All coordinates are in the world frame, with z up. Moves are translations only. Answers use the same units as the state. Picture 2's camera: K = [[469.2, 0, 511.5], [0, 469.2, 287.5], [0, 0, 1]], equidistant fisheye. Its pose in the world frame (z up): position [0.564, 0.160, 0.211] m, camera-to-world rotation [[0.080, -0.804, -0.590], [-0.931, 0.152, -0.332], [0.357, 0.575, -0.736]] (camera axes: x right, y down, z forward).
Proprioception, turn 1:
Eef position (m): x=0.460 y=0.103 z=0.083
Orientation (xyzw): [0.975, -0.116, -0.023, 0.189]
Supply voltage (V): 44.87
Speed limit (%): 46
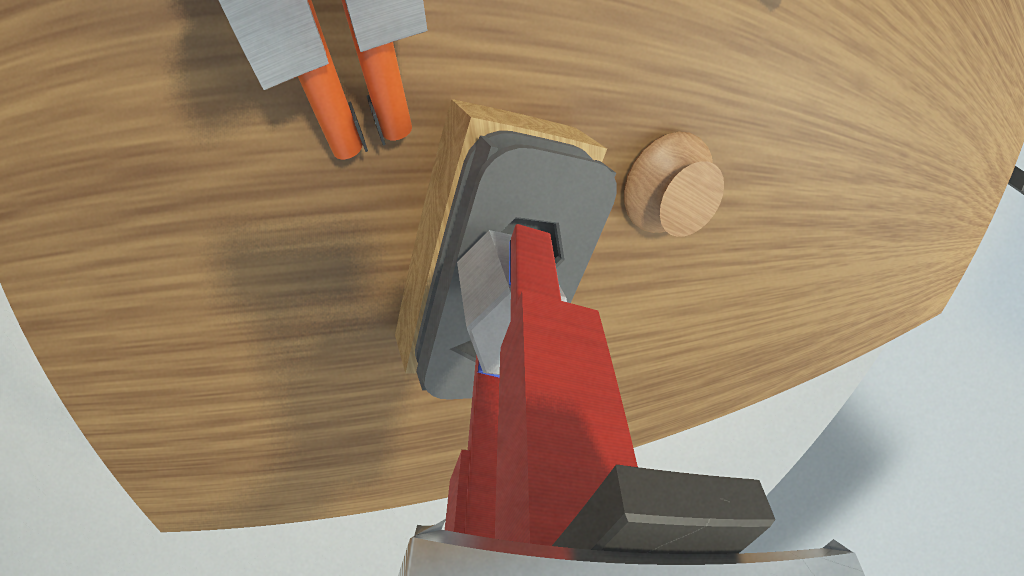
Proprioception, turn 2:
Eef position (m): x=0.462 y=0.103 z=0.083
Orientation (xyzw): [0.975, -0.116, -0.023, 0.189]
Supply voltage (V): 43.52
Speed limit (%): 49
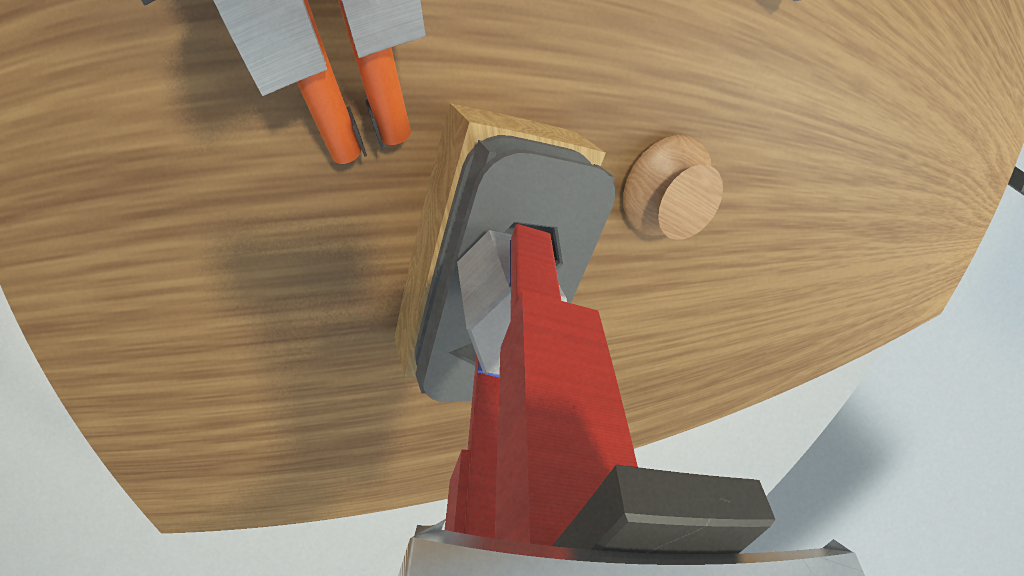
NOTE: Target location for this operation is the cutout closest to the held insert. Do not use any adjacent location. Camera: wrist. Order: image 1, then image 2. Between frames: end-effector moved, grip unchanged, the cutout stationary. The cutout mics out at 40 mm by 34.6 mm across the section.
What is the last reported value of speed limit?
49%
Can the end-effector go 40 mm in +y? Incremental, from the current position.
x=0.000 y=0.040 z=0.000
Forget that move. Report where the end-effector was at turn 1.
x=0.460 y=0.103 z=0.083
